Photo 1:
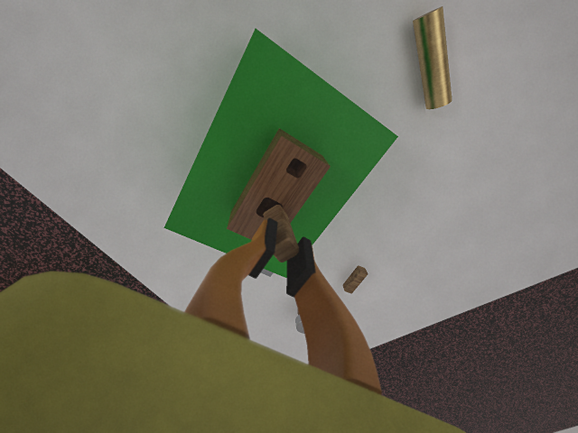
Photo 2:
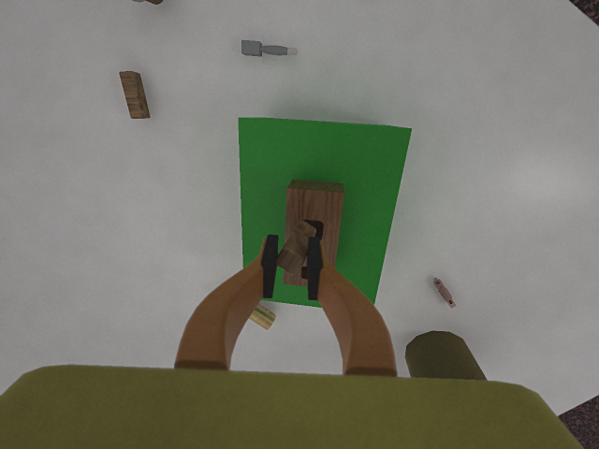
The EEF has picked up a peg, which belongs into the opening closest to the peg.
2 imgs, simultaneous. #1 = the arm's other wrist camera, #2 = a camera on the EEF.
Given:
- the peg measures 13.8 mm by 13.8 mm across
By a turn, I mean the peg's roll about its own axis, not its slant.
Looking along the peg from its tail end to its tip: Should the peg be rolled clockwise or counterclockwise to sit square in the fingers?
Counterclockwise
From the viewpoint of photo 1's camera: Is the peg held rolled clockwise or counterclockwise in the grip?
Clockwise
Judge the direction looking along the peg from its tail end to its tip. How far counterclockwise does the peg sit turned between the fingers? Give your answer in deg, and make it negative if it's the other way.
-27
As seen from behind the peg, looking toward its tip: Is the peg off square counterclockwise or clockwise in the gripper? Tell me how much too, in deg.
27° clockwise
